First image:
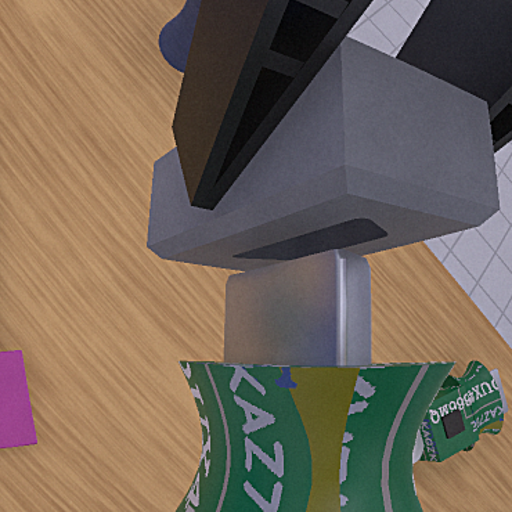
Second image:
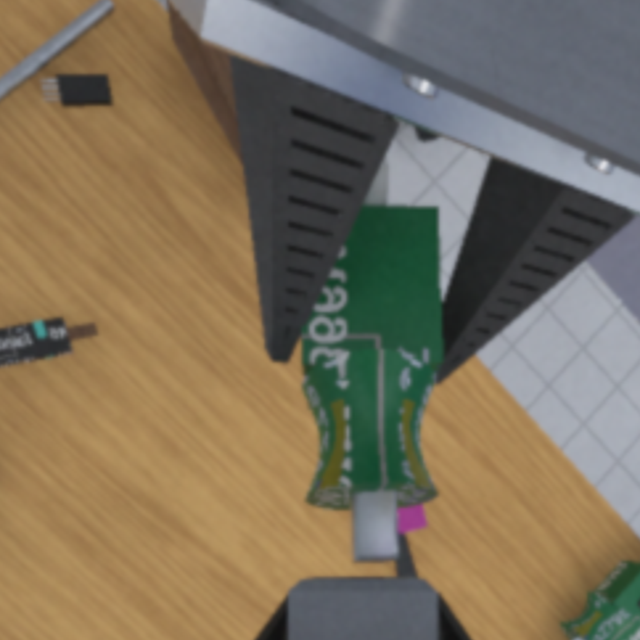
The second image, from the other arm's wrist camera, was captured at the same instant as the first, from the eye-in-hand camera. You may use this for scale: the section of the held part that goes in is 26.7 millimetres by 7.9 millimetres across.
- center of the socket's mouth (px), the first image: (312, 244)
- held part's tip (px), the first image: (299, 267)
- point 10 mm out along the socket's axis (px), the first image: (311, 321)
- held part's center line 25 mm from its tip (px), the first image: (296, 464)
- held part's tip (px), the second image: (372, 561)
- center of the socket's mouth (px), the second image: (361, 577)
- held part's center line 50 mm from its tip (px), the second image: (365, 309)
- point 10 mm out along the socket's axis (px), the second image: (361, 527)
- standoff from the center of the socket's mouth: 3.2 mm
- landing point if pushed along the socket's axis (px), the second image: (372, 577)
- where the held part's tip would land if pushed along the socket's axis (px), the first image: (299, 242)
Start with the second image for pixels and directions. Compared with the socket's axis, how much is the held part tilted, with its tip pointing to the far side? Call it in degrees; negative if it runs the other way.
-1
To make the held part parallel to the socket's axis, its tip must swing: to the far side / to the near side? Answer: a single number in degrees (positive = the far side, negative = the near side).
1
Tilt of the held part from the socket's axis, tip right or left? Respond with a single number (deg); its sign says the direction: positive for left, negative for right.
-1
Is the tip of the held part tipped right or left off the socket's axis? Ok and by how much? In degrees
right, 1°
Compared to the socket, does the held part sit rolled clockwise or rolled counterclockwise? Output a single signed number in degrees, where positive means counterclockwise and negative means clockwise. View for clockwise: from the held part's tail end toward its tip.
3
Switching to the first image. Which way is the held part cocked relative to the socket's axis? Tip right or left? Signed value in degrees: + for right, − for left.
-1
